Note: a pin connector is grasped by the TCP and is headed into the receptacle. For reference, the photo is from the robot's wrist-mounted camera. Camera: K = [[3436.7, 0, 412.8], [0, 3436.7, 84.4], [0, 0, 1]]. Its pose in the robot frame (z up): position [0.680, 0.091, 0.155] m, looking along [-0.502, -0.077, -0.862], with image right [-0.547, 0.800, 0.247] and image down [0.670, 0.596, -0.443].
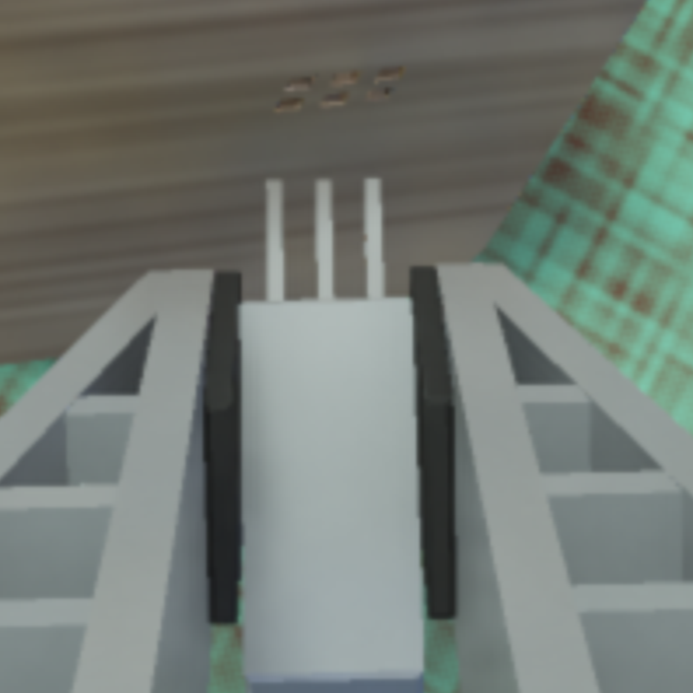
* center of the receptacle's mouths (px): (340, 89)
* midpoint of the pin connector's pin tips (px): (323, 193)
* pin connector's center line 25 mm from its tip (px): (333, 655)
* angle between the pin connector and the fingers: 50 degrees
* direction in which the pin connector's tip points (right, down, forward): [-0.03, -0.89, 0.46]
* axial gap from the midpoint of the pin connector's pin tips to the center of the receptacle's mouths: 6.7 mm
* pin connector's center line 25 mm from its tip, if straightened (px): (434, 651)
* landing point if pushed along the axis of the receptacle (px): (295, 79)
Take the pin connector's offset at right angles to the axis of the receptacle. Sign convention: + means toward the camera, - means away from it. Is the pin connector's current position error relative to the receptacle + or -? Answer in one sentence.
The error is +.
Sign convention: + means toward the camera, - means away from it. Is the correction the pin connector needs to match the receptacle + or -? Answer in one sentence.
The correction is -.
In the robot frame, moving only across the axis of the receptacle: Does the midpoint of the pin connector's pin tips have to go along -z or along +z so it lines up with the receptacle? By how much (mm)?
-z, 1.9 mm
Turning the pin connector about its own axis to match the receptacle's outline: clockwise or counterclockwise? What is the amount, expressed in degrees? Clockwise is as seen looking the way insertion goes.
clockwise, 13 degrees
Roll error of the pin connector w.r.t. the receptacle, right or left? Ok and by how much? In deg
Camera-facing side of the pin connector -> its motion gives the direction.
left, 13 degrees
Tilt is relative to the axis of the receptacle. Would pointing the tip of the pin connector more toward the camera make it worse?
No
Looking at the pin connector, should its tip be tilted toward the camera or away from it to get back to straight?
toward
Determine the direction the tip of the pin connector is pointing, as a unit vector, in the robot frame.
[-0.81, -0.59, -0.01]
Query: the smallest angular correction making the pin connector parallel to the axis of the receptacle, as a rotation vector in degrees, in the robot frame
[0, 0, 12]
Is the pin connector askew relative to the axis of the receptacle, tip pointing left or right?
right
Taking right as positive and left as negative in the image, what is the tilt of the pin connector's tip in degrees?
11°
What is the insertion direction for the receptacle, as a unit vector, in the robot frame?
[-0.67, -0.74, 0.00]
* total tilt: 12 degrees
